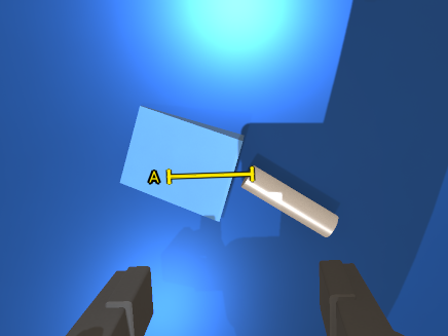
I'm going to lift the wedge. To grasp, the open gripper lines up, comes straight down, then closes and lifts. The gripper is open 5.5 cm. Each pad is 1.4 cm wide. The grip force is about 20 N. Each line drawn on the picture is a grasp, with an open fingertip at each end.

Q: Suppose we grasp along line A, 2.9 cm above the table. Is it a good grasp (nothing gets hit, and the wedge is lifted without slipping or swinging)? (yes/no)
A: no
